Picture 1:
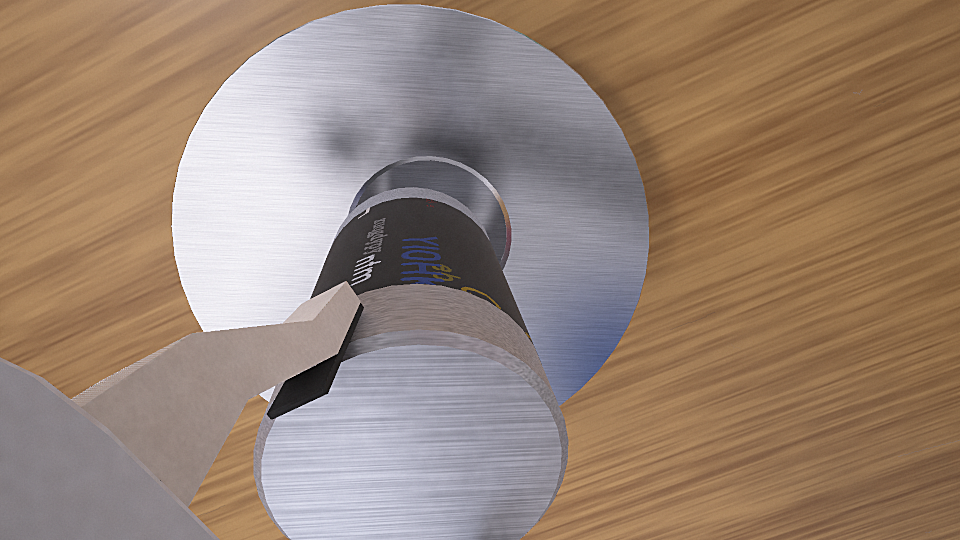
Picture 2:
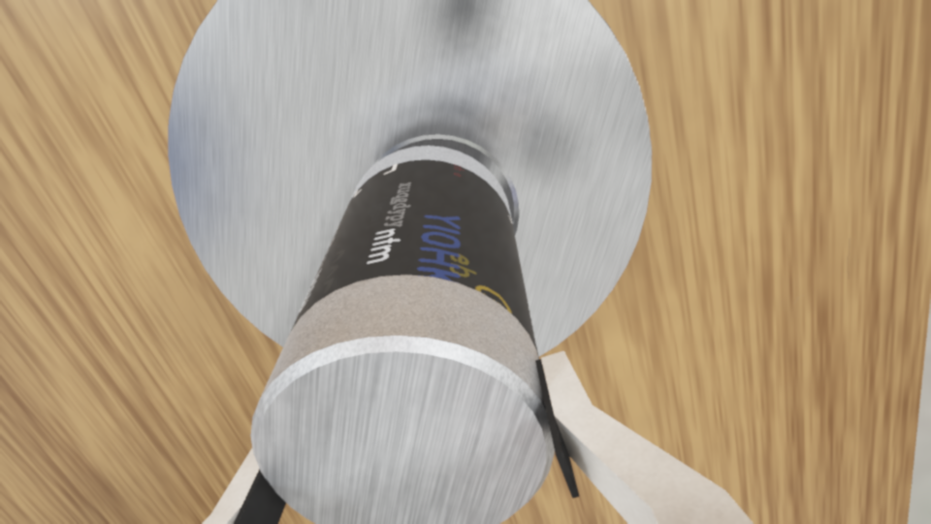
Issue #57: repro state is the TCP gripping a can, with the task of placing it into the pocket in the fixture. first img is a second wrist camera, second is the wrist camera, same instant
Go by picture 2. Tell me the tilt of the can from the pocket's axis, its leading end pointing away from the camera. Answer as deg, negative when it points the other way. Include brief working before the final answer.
Leading end at (430, 221)
50 mm back along its center line: (422, 291)
If it were straight, that would be at (421, 279)
The difference has a component of 11.4 px further from the camera
At about 2.8 px/mm, that's 11.4 / 2.8 = 4.1 mm
Its back end leans asin(4.1 / 50) = 5° that way, so its leading end points nearer to the camera
=> -5

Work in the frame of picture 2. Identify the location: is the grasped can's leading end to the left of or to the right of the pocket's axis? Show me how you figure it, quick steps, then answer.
Leading end at (430, 221), pocket at (438, 215)
Gap along the axis ≈ 22.6 mm
Pushed straight in, it lands at (433, 203)
Its miss has a component of 6.8 px to the left
Scale that way ≈ 2.27 px/mm
Offset = 6.8 / 2.27 = 3.0 mm
=> left

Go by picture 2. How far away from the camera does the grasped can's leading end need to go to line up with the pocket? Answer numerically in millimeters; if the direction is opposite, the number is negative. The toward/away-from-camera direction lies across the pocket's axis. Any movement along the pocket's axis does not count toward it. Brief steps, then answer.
Picture 2: leading end at (430, 221), pocket at (438, 215)
Picture 1: leading end at (413, 264), pocket at (429, 238)
Let g be the gap along the axis, d the offset away from picture 2's camera, and s the offset to the right in picture 2
s ≈ -3.0 mm
In picture 2 it looks 2.9 mm out along the axis: 0.35 g + 0.94 d + 0.02 s = 2.9
In picture 1 it looks 11.3 mm out along the axis: 0.34 g - 0.13 d - 0.93 s = 11.3
Solving: g = 23.0 mm, d = -5.4 mm
=> 5.4

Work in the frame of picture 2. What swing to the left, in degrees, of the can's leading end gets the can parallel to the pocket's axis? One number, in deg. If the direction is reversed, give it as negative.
-1
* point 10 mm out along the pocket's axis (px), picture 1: (428, 246)
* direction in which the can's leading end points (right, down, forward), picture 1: [-0.12, -0.37, 0.92]
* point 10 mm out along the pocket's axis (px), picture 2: (437, 223)
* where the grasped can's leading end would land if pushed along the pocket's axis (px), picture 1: (417, 244)

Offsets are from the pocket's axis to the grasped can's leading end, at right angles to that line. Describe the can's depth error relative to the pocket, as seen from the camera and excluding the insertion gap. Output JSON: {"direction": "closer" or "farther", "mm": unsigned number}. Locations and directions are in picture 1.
{"direction": "farther", "mm": 3.9}

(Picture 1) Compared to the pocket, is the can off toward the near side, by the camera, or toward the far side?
Toward the far side, 3.9 mm.

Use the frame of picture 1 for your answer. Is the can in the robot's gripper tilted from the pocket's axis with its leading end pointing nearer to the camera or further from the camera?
further
